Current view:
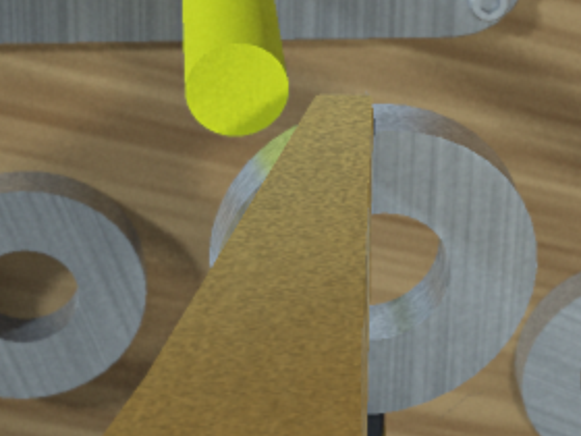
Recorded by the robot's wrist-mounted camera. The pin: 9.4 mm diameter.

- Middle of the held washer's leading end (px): x=369, y=244
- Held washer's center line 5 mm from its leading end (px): x=377, y=271
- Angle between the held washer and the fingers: 15 degrees
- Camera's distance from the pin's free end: 17.4 cm
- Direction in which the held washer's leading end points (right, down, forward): [-0.26, -0.37, 0.89]

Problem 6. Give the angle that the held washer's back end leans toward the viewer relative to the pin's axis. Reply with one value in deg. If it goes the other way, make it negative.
-1

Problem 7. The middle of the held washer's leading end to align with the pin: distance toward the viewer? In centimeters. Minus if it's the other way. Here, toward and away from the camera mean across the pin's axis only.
1.72

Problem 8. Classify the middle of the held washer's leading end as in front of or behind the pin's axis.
Behind

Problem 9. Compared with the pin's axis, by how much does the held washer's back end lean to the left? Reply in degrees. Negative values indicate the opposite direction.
-2
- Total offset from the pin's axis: 1.98 cm
